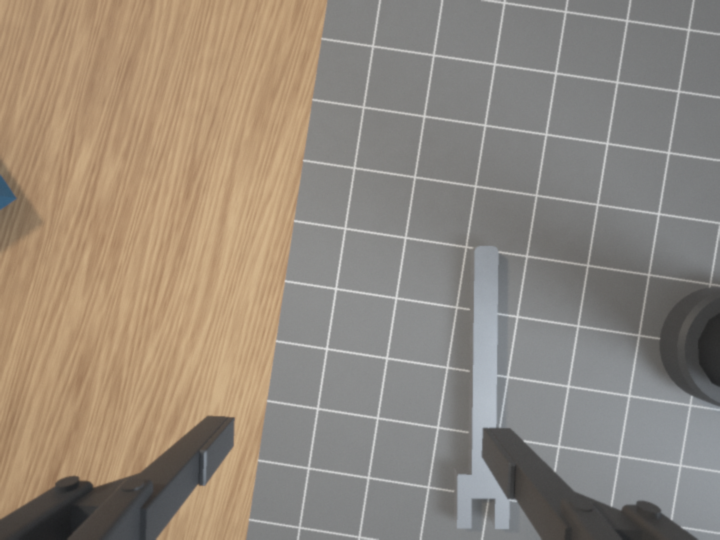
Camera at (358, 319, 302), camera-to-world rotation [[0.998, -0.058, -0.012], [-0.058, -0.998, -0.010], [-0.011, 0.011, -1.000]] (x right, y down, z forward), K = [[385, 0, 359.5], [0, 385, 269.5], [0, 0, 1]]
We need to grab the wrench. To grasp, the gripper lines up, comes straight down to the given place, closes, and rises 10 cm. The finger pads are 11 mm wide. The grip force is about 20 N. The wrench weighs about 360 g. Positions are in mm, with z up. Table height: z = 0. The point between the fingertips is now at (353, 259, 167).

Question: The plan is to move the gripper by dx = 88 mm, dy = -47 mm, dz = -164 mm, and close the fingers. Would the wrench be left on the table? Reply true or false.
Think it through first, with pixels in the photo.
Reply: Open fingertips: (421, 394) and (534, 399)
Their height above the table: 4 mm
Way in: clear.
The fingers overlap it by 7 mm from their tips.
Width at the pads: 17 mm
Once gripped, the pads press on it head-on.
Weight: about 360 g
Center of mass: (482, 398), 1 mm horizontally from the middle of where it's gripped
The pads can hold that.
Answer: false

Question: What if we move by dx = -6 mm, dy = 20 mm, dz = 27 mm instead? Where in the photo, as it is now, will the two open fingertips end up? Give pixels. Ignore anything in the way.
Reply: (176, 404) and (484, 417)

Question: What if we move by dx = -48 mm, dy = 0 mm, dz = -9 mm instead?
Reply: (115, 428) and (345, 437)

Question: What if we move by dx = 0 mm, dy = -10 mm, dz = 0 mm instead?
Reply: (236, 460) and (483, 471)

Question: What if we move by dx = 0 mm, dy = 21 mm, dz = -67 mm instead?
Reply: (275, 337) and (440, 344)

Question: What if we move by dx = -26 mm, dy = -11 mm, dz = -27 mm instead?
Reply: (197, 434) and (402, 442)

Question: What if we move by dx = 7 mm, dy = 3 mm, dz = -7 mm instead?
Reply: (258, 415) and (493, 424)

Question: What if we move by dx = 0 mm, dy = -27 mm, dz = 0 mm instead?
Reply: (239, 508) and (485, 518)
